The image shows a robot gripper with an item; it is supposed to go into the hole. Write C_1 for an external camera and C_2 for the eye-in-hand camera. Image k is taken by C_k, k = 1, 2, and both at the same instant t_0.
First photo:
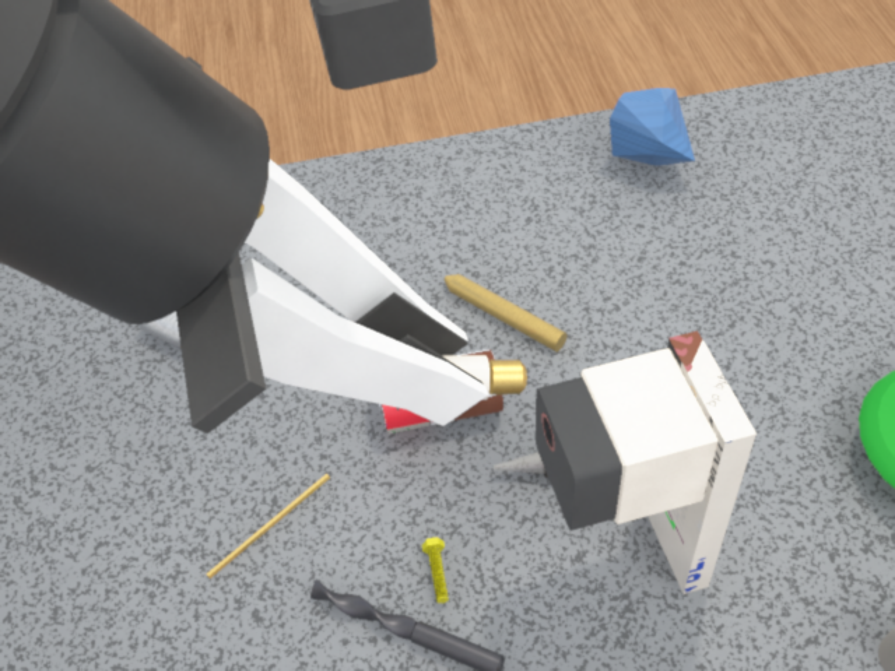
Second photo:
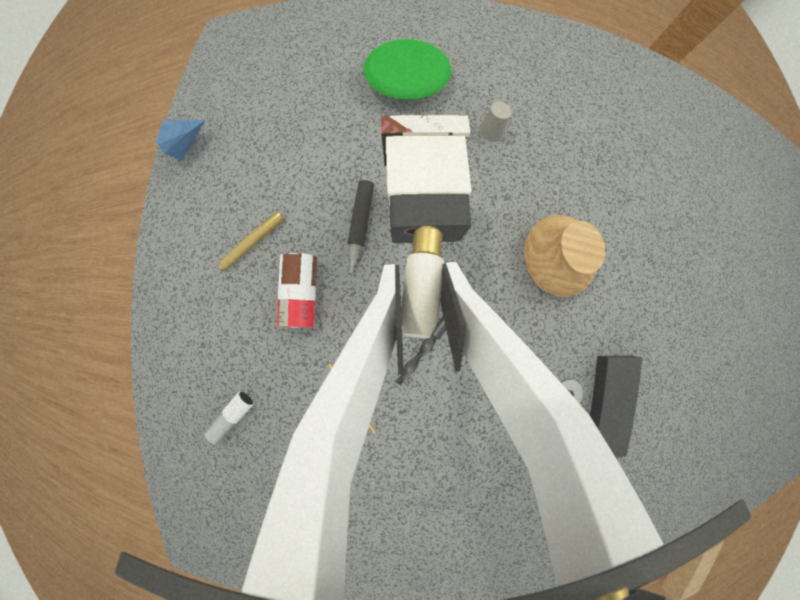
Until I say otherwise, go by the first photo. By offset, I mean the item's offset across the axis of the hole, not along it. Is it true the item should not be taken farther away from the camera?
No
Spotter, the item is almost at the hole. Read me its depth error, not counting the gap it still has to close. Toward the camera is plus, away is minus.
+37 mm
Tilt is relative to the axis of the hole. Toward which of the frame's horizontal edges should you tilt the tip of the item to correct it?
Toward the top edge
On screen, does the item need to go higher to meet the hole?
No
